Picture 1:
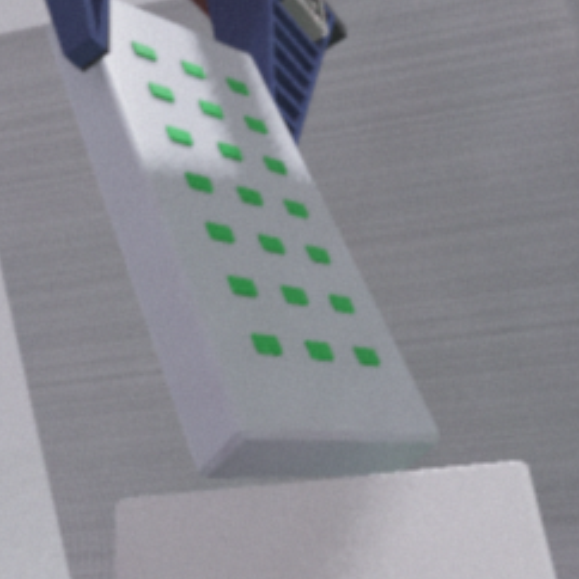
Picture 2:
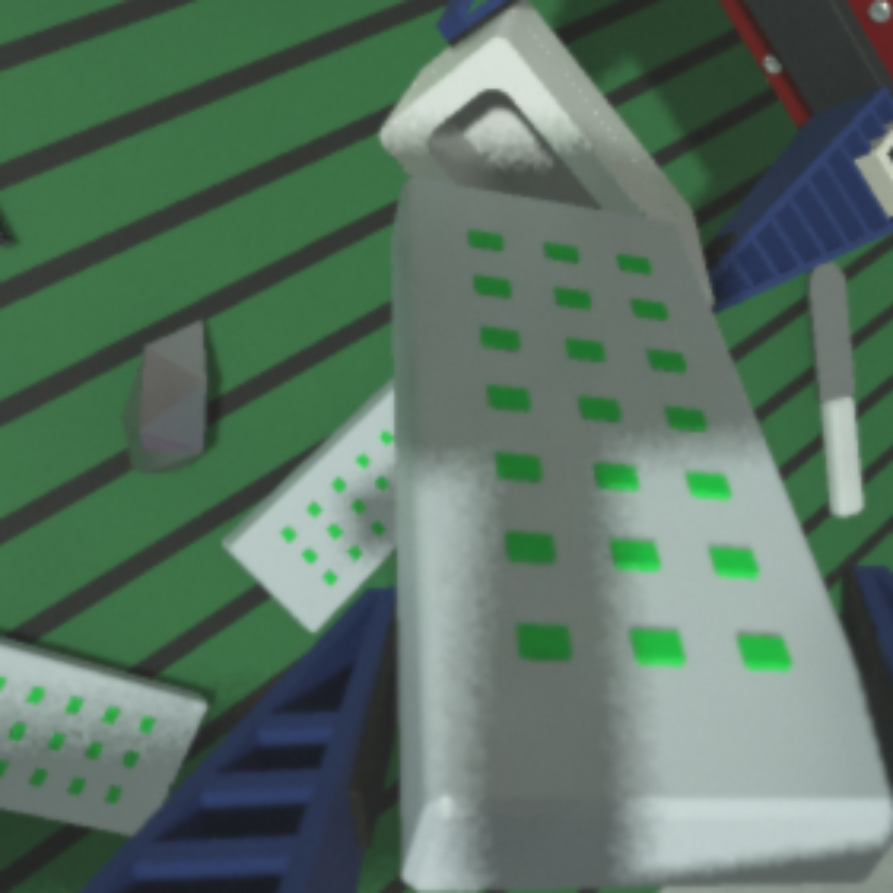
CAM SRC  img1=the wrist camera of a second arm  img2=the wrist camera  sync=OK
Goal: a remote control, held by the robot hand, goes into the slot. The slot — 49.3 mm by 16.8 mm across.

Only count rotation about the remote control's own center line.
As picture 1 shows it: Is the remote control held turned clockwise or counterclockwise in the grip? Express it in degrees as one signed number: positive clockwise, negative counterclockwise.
-18.7
